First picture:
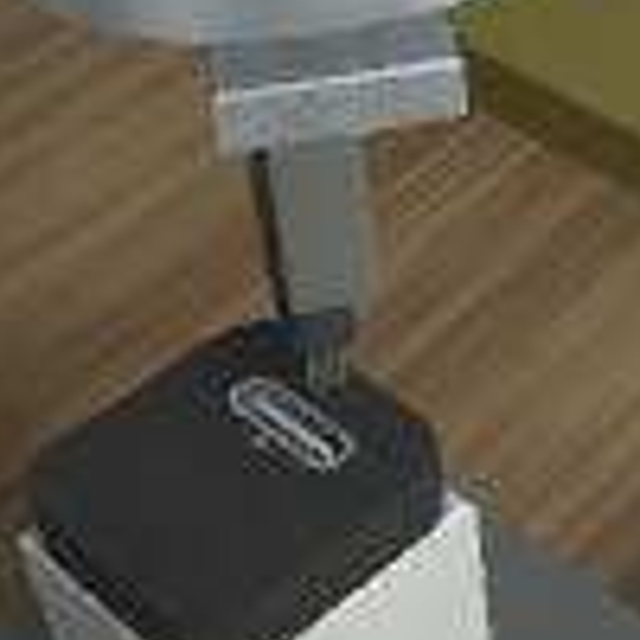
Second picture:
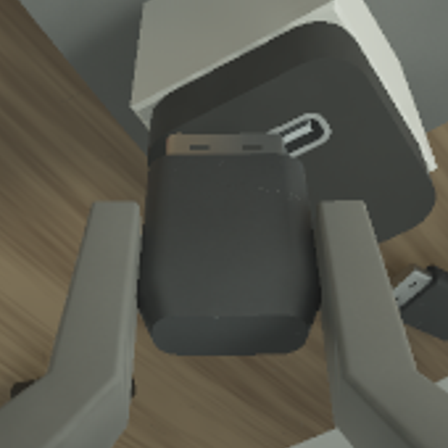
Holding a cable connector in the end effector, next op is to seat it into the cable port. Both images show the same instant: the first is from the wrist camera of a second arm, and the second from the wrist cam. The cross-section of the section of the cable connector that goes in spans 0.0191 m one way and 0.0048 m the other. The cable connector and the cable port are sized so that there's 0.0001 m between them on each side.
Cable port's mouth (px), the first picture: (291, 422)
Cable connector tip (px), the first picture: (318, 342)
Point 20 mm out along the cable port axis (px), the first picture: (269, 317)
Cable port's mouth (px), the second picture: (271, 149)
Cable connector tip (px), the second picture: (225, 144)
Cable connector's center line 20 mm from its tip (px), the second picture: (227, 227)
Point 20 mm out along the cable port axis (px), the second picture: (280, 228)
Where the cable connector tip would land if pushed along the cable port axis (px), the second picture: (224, 122)
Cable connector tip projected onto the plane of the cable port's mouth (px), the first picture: (324, 372)
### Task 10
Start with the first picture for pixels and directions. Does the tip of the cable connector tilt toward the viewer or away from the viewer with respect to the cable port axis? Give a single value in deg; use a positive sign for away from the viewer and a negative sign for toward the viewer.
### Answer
-0.4
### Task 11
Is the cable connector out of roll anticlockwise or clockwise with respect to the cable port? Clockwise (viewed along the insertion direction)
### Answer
Clockwise
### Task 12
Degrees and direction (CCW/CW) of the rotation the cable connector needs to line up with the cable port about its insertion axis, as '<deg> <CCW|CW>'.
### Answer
31.7 CCW
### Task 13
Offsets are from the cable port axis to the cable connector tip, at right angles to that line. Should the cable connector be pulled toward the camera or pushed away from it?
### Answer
pulled
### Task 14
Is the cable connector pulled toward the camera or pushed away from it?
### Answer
pushed
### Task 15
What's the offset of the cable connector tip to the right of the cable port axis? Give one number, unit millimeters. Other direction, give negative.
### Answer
5.7
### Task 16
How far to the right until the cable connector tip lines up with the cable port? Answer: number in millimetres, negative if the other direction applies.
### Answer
-5.7
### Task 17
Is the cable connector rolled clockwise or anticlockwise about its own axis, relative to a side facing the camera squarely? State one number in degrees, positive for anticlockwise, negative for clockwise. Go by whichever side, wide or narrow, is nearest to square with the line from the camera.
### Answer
2.6
